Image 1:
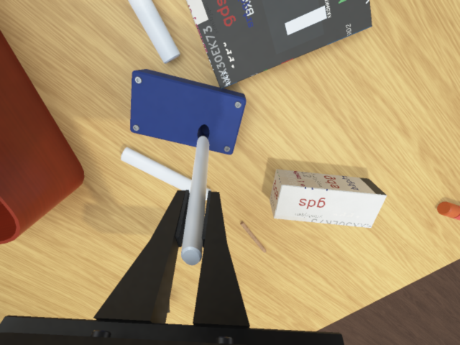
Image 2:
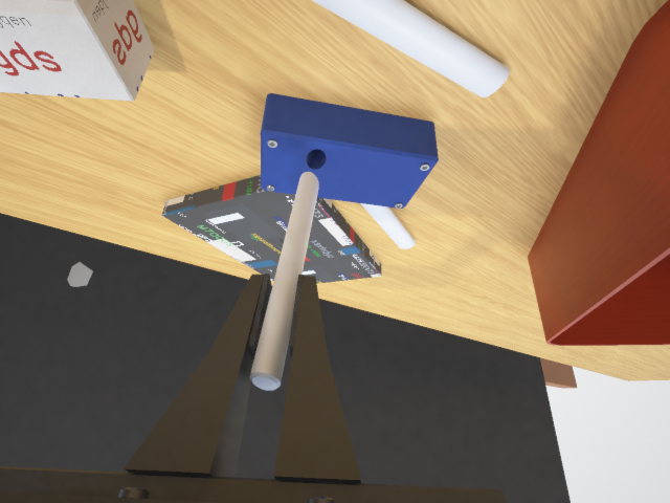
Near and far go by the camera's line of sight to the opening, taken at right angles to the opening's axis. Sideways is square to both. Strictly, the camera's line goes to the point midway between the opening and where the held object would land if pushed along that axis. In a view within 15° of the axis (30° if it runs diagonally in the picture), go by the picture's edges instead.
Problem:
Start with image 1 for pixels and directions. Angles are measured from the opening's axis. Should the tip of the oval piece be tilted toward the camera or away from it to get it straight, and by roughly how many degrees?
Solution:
Away from the camera, 11°

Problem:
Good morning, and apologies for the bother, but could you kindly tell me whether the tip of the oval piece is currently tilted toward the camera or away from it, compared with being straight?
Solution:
Toward

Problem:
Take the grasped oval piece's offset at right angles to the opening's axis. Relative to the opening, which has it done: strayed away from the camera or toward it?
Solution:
away

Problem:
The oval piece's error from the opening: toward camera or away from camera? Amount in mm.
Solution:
Away from camera, 1.9 mm.

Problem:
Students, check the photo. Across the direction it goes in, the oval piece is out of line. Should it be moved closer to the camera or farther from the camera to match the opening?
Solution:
Closer

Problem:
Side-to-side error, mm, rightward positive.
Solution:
2.8 mm

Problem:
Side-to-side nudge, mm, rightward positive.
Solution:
-2.8 mm

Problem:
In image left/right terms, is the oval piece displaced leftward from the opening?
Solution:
No

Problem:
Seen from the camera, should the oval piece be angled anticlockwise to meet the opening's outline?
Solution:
No

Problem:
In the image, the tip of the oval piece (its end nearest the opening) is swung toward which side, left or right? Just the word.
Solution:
left

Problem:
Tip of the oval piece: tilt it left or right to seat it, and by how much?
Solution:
Right by 9°

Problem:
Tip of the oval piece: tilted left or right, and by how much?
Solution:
Left by 9°
